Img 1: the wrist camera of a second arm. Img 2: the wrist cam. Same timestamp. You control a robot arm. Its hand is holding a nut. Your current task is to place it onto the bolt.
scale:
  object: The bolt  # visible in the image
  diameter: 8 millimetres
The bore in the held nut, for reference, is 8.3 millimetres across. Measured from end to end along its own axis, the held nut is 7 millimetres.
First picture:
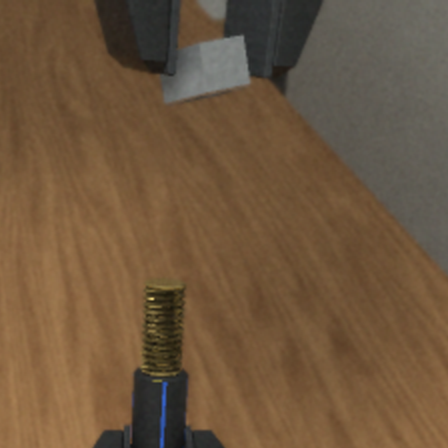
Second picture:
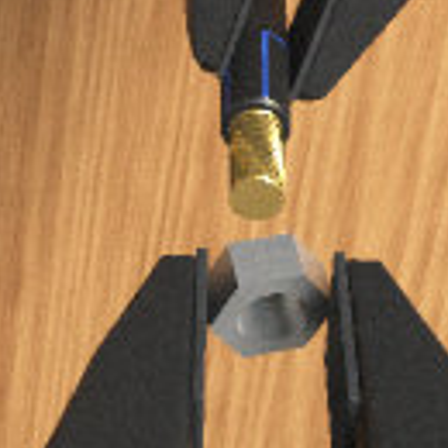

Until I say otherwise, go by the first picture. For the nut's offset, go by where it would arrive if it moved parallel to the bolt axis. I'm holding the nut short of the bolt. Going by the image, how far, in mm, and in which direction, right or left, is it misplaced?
5 mm, right

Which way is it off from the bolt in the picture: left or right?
Right

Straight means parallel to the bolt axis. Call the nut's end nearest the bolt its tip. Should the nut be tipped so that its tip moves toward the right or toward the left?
Its tip should move toward the left.

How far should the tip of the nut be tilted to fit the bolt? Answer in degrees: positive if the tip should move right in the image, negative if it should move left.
-13°

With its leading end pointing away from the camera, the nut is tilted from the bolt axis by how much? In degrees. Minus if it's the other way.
-2

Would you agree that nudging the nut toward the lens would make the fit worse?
Yes

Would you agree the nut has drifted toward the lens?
Yes
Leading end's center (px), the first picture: (207, 96)
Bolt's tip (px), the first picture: (165, 282)
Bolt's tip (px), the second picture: (256, 200)
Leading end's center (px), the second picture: (260, 273)
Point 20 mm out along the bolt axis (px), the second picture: (258, 296)
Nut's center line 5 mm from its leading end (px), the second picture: (269, 305)
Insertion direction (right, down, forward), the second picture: [0.02, -0.69, 0.72]
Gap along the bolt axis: 30 mm
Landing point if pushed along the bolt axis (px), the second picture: (258, 122)
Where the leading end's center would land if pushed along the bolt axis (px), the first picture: (195, 296)

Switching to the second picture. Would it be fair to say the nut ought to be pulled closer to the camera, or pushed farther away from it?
pushed

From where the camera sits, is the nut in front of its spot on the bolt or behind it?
in front
